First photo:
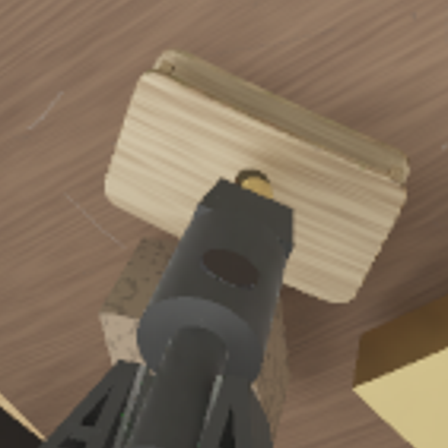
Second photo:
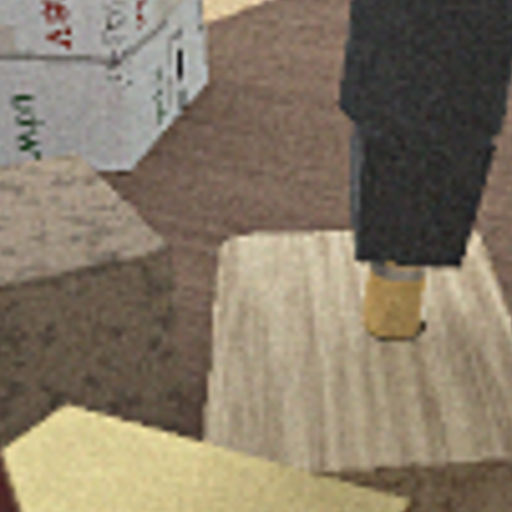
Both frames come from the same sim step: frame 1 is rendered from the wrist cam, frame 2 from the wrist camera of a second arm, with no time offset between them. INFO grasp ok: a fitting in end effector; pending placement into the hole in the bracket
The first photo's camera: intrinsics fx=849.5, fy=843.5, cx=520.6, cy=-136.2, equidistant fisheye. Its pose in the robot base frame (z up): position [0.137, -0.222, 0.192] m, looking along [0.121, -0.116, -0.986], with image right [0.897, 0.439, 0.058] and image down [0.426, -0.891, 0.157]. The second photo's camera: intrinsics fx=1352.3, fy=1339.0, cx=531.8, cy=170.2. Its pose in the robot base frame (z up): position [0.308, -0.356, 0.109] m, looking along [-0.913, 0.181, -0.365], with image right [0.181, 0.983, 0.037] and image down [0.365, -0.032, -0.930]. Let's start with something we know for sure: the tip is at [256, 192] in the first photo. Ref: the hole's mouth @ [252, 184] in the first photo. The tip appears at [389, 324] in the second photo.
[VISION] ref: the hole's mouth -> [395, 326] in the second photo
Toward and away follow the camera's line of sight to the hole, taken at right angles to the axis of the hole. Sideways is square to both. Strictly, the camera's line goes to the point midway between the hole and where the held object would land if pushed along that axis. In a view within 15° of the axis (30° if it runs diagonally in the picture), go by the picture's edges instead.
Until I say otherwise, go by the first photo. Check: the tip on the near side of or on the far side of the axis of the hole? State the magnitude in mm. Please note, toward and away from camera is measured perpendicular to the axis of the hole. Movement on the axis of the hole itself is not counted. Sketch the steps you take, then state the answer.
The first photo: tip at [256, 192], hole at [252, 184]
The second photo: tip at [389, 324], hole at [395, 326]
Let g be the gap along the axis, d the offset away from the first photo's camera, and s the offset to the right in the first photo
s ≈ 1.7 mm
In the first photo it looks 1.4 mm out along the axis: 0.56 g + 0.83 d - 0.01 s = 1.4
In the second photo it looks 0.2 mm out along the axis: 0.88 g - 0.04 d - 0.47 s = 0.2
Solving: g = 1.2 mm, d = 0.9 mm
Answer: 0.9 mm to the far side

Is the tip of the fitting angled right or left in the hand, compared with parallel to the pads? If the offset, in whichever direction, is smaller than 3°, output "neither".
left

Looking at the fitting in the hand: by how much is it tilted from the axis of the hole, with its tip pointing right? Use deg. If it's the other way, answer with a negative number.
-1

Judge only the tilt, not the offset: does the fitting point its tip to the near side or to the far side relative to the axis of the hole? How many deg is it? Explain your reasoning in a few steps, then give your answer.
If it were straight, the fitting would be seen about 34° from end-on
It's seen about 27° from end-on
Its rear end leans 34 - 27 = 7° to the near side, so its tip points to the far side
Answer: 7° to the far side
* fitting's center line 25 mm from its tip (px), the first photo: [238, 239]
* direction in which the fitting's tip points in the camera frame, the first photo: [-0.13, -0.05, 0.99]
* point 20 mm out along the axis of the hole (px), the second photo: [395, 198]
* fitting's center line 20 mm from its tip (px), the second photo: [408, 197]
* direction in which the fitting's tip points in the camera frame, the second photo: [-0.17, 0.92, 0.36]
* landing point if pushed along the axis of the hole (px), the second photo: [389, 331]
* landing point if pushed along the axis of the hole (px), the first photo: [257, 190]
